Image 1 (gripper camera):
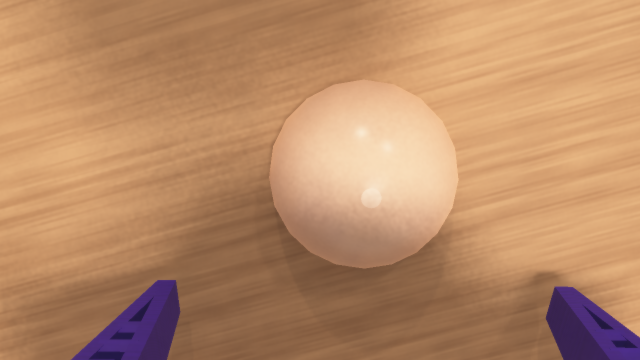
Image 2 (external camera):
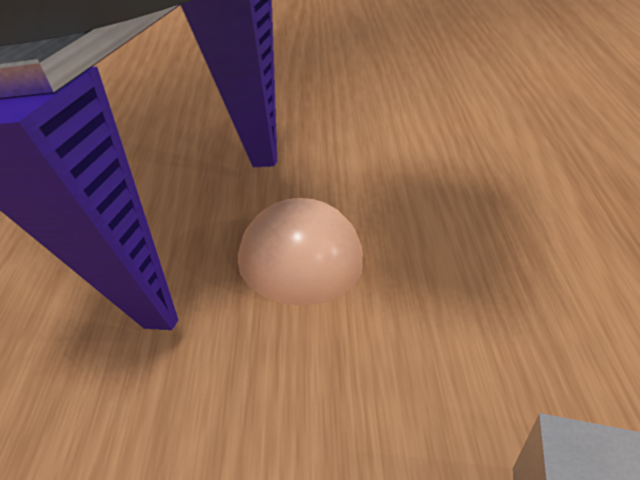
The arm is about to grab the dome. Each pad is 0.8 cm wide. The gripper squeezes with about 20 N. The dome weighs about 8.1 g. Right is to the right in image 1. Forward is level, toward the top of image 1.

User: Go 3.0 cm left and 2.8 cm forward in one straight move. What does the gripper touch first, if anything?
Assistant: The dome
